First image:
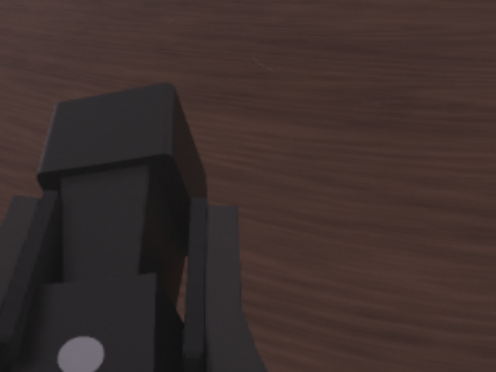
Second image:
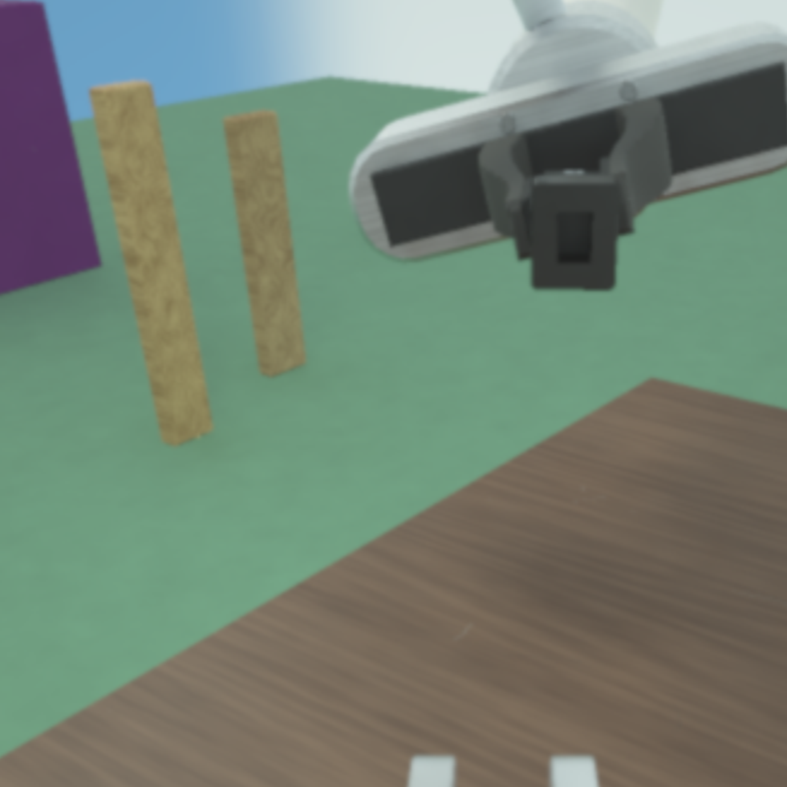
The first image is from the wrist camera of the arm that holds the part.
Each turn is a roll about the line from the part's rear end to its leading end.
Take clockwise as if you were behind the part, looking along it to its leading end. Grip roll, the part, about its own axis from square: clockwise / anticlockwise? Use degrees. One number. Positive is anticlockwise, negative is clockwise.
13
